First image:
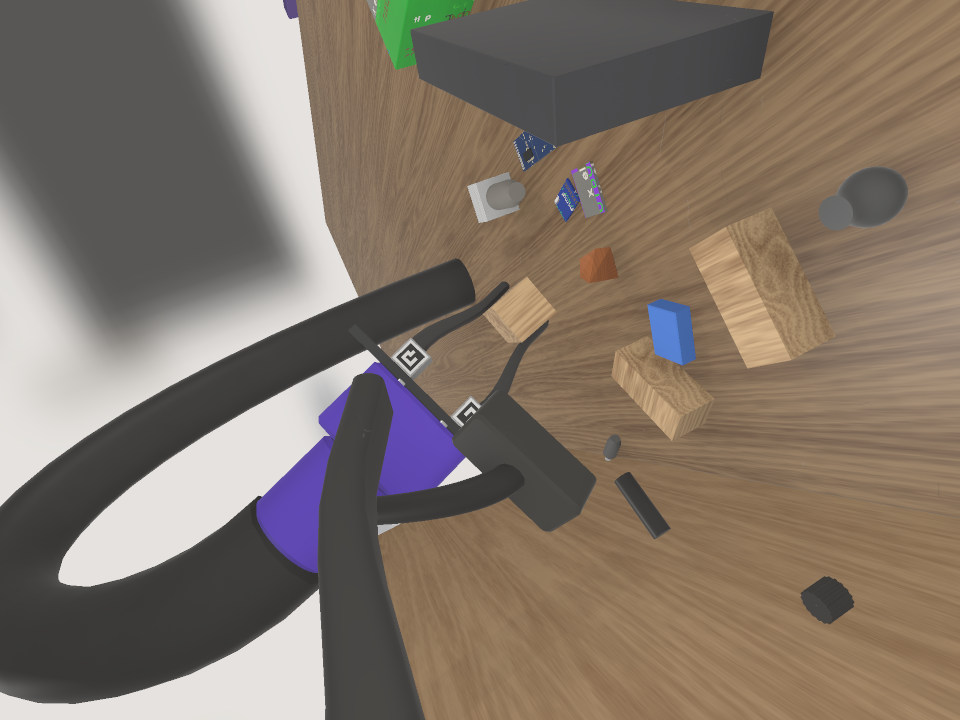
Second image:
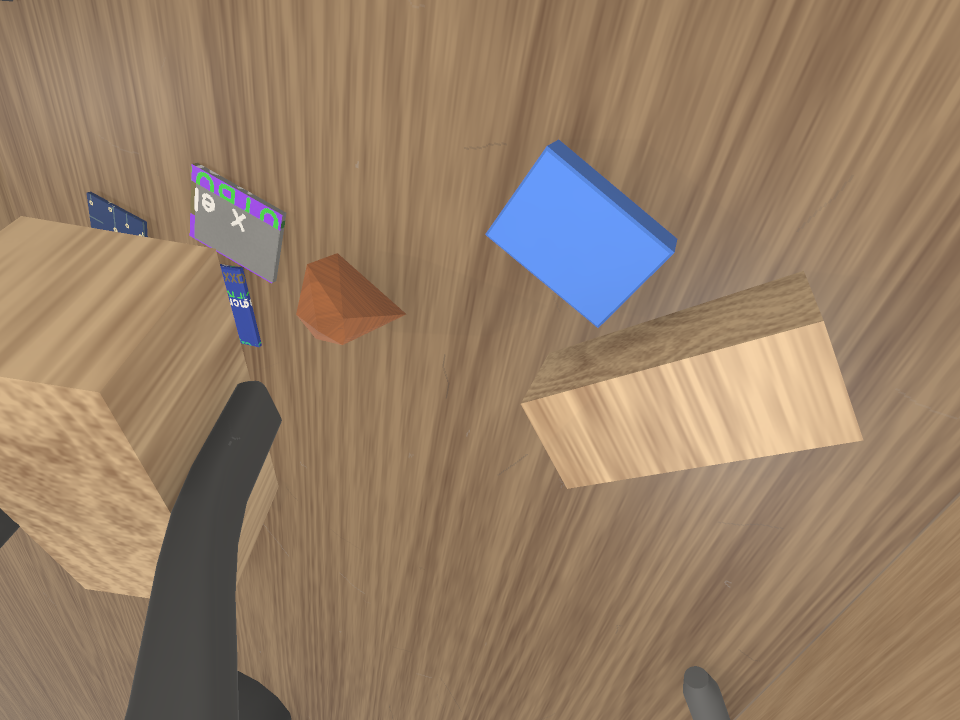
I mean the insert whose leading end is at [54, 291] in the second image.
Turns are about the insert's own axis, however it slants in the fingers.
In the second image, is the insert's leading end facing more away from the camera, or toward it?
toward

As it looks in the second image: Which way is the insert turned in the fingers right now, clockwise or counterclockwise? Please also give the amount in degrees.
5 deg clockwise

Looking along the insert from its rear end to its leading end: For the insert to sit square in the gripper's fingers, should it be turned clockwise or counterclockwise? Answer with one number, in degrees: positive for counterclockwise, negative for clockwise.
-5

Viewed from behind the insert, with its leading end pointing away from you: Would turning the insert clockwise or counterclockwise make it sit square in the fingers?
clockwise
